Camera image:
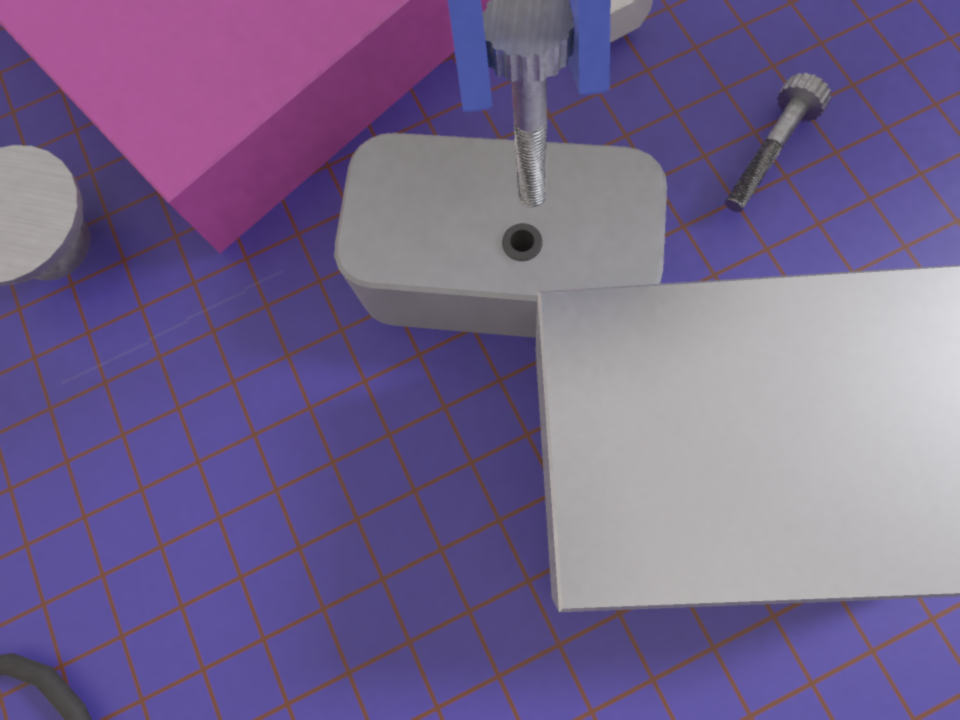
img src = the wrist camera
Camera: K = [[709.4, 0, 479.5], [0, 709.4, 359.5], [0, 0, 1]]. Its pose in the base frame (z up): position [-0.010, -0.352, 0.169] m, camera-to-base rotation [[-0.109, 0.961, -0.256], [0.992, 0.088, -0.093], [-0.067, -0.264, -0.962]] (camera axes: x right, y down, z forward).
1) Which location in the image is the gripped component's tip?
(532, 196)
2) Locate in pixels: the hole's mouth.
(522, 240)
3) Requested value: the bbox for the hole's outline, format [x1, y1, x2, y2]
[509, 229, 534, 252]
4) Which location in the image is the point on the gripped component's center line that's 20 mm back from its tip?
(530, 119)
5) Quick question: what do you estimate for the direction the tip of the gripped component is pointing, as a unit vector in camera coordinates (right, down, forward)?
[0.09, 0.36, 0.93]
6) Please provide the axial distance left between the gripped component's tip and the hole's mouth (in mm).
27.4
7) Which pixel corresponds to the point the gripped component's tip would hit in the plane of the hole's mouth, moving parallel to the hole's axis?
(531, 258)
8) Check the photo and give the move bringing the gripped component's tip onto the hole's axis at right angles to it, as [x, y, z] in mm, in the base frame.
[-4.0, -2.4, 0.0]
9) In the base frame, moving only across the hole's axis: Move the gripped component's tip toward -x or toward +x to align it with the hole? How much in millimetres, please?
4.0 mm -x
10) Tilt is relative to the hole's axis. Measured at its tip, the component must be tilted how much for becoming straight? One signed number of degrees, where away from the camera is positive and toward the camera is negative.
+6°
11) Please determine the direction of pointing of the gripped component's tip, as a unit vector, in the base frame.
[0.10, 0.03, -0.99]
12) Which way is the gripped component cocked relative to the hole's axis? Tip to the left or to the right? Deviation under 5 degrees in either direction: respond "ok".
ok
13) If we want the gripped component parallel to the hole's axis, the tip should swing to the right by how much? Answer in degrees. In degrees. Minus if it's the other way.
-1
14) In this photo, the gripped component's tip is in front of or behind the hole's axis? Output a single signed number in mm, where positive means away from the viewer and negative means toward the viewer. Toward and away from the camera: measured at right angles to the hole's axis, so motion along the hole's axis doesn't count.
-4.2
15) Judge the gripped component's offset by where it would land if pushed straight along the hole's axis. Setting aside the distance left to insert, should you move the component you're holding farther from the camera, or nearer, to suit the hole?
Farther
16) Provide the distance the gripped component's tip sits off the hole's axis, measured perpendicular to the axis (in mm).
4.7
